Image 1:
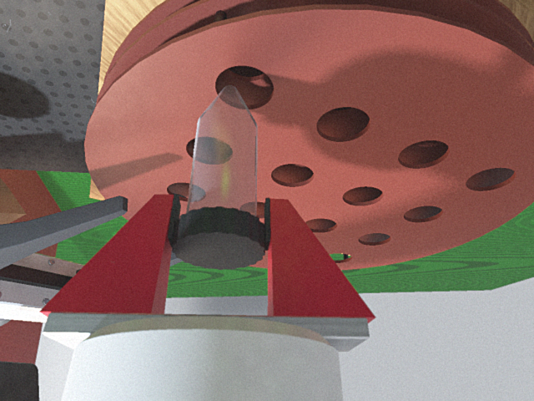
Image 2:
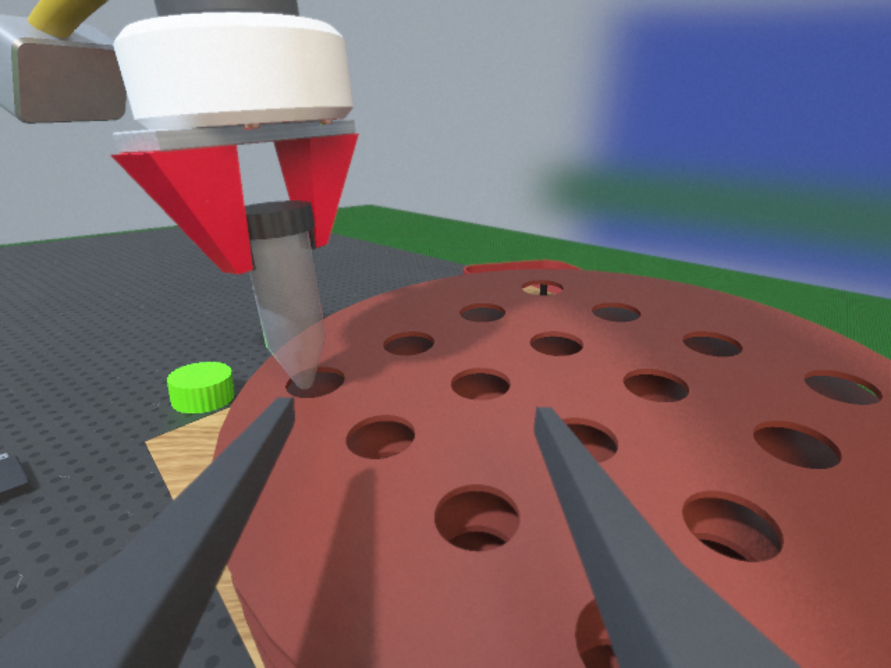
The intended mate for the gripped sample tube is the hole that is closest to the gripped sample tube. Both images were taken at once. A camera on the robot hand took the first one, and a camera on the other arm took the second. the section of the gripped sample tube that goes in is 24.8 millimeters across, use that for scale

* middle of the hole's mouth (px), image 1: [244, 89]
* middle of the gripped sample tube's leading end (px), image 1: [230, 90]
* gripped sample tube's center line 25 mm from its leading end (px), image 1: [227, 133]
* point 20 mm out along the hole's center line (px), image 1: [241, 123]
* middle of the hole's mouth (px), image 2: [315, 381]
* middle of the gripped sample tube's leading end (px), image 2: [305, 385]
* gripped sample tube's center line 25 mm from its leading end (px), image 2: [295, 333]
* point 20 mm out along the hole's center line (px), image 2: [308, 342]
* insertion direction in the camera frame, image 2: [0.04, 0.89, 0.45]
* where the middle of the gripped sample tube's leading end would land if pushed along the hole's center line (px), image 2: [306, 388]
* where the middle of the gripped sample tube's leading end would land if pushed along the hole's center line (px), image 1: [230, 88]

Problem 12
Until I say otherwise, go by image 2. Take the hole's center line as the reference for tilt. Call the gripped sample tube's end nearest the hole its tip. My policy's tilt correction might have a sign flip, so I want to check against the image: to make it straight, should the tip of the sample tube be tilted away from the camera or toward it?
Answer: The tip should be tilted away from the camera.

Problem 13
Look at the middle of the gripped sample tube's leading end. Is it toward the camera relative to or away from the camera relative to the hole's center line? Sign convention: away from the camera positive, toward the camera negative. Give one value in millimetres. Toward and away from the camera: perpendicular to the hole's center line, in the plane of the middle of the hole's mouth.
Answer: -4.3

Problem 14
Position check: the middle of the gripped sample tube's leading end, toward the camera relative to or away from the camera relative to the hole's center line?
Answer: toward

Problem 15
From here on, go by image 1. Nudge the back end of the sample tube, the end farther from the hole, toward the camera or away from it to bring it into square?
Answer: Away from it

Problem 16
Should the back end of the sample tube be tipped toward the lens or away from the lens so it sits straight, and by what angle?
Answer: Away from the lens, 3°
